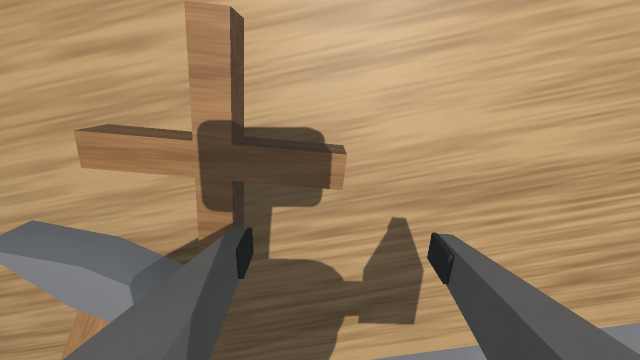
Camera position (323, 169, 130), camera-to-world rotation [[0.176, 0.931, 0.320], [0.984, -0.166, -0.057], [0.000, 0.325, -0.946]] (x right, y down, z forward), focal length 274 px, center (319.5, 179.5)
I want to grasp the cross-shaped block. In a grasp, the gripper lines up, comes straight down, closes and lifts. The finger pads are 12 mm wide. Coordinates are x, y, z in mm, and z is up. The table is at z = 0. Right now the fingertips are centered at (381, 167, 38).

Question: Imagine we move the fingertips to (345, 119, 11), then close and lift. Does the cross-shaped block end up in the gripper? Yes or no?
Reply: No
